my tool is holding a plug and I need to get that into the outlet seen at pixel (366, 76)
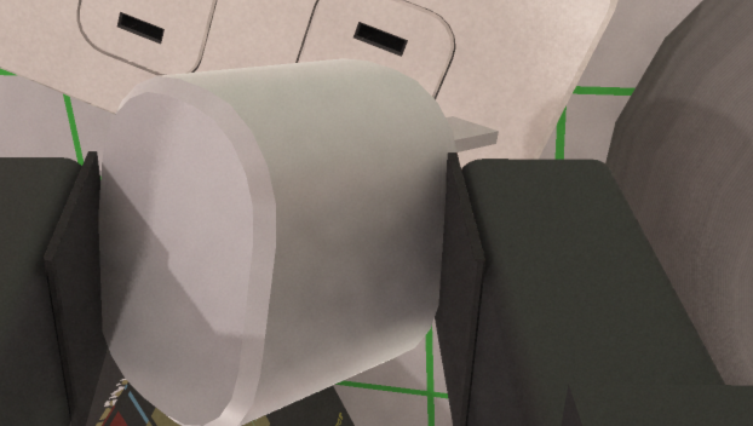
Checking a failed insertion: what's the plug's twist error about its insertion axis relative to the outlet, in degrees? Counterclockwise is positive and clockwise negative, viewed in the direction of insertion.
16.8°

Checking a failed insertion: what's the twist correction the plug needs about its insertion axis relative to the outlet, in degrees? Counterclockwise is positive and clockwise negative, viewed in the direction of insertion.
-16.8°

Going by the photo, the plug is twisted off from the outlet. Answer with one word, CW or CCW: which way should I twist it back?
CW

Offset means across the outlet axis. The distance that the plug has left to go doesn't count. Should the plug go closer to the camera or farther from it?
Farther

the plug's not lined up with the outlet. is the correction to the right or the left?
to the left

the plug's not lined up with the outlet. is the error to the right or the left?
to the right

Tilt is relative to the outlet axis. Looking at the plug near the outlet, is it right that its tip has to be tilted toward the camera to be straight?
Yes

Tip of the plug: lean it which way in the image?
Left

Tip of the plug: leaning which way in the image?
Right

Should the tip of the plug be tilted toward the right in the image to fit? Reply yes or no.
no
